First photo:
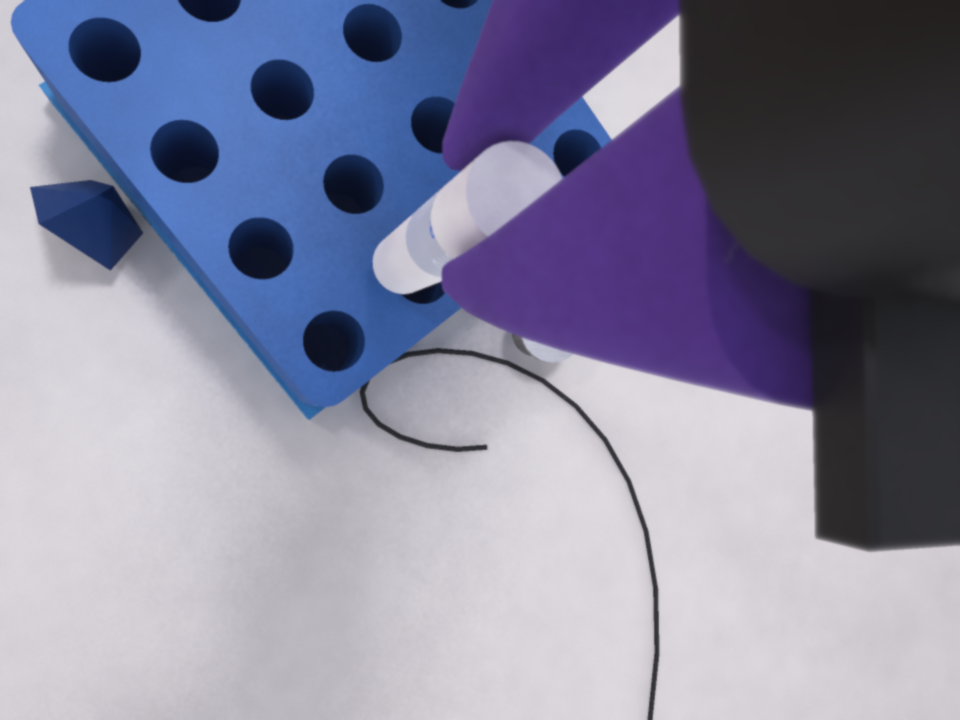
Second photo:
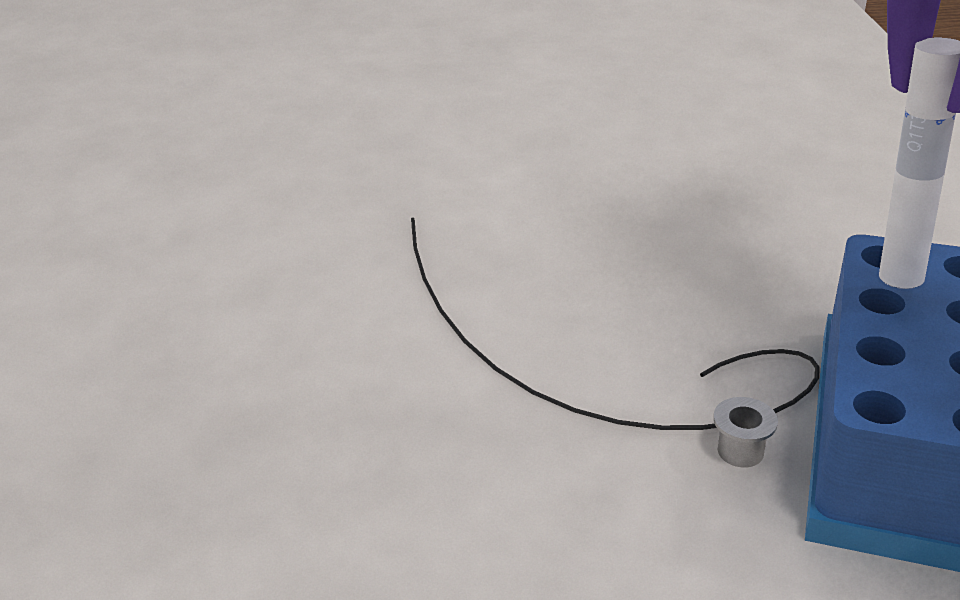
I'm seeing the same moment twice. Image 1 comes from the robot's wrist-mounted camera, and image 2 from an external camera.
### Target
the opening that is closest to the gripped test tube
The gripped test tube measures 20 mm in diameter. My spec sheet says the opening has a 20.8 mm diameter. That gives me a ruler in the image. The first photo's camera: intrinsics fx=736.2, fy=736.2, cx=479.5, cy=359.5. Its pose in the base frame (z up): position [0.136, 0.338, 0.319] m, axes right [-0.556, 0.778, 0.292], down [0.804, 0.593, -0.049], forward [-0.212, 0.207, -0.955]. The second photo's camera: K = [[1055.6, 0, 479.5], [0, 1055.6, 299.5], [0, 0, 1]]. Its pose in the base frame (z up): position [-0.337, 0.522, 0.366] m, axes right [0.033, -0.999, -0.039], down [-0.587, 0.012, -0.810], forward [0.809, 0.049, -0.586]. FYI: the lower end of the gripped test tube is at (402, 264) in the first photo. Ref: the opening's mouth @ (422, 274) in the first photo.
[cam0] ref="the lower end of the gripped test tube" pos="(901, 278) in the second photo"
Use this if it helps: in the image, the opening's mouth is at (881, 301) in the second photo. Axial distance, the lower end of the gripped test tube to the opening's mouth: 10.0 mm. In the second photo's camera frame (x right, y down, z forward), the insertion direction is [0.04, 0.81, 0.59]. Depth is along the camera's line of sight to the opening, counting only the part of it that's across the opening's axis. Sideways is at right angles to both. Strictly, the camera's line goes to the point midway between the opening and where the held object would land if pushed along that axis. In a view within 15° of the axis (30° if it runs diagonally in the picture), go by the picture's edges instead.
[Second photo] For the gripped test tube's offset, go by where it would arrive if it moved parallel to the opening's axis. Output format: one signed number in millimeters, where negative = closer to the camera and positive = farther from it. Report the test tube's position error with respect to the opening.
6.8
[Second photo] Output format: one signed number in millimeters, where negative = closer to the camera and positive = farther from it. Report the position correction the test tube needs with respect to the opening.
-6.8
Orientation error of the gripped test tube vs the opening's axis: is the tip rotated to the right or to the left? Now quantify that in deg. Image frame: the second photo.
Right, 3 degrees
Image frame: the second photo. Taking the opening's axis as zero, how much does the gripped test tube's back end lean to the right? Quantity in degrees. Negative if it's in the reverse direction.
-3
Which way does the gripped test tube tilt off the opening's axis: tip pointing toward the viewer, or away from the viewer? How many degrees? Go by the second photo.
Toward, 2 degrees
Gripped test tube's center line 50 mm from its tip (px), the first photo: (437, 242)
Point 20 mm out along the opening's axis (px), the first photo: (435, 264)
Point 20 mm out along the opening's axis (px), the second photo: (889, 265)
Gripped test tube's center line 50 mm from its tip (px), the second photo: (917, 182)
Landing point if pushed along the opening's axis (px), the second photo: (897, 295)
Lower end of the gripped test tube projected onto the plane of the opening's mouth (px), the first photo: (396, 269)
